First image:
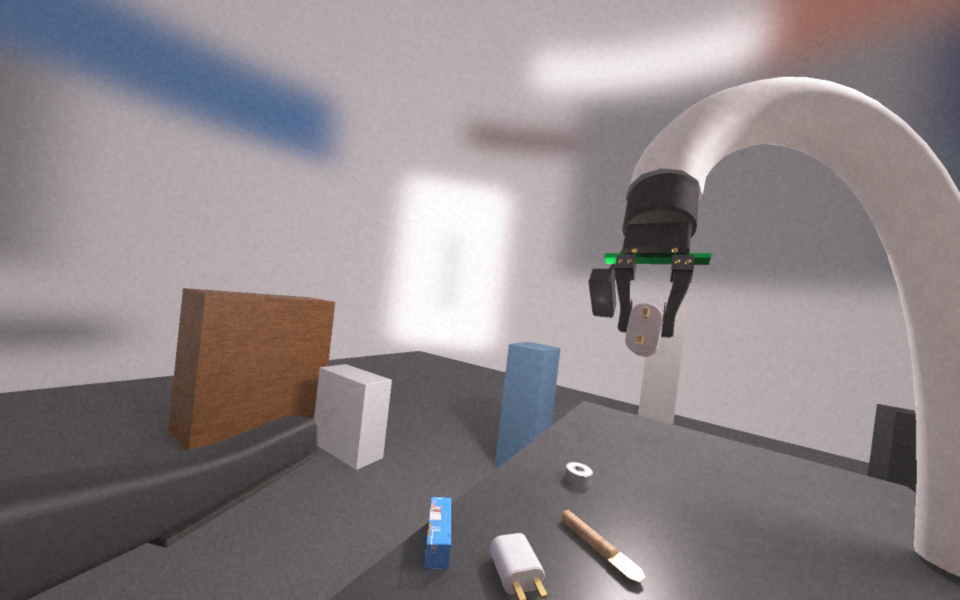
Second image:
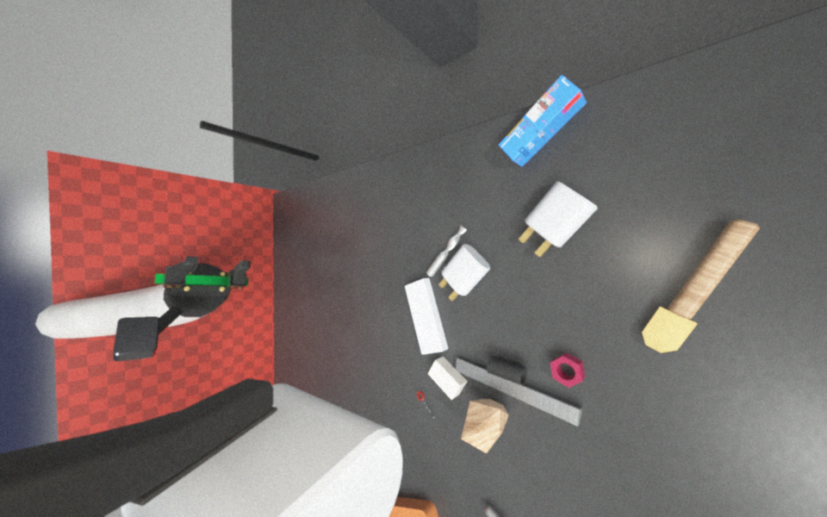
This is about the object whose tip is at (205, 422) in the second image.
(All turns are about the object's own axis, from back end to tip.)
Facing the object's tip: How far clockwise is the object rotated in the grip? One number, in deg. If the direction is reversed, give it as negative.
5
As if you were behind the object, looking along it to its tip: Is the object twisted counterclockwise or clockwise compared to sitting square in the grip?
counterclockwise
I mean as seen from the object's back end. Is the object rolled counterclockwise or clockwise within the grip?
counterclockwise
